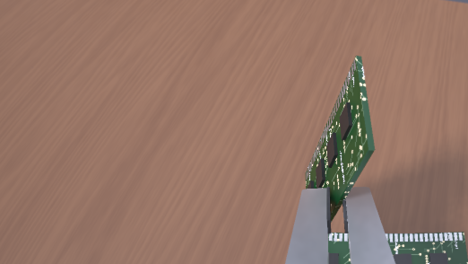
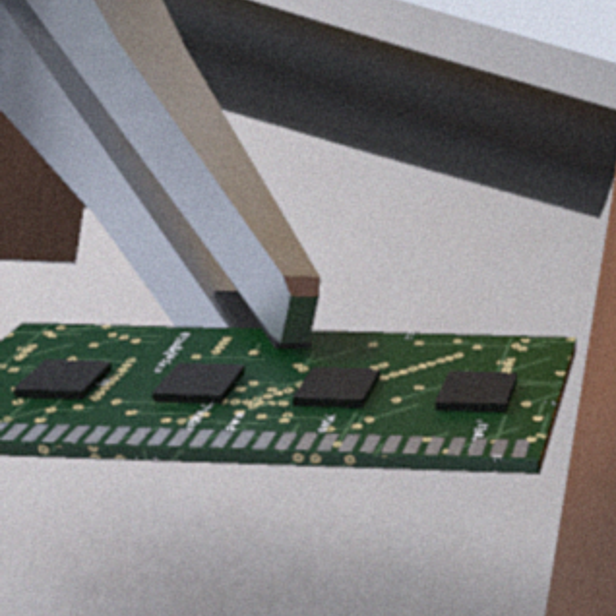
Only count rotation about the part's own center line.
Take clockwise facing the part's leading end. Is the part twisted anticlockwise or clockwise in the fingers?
anticlockwise
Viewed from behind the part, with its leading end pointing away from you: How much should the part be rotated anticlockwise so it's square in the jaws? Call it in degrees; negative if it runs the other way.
17
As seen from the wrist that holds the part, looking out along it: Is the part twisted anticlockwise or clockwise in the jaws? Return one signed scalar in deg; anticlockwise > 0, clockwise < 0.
-17
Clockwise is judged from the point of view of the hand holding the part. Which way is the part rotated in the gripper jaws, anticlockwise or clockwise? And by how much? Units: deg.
17° clockwise
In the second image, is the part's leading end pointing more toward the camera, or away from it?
toward
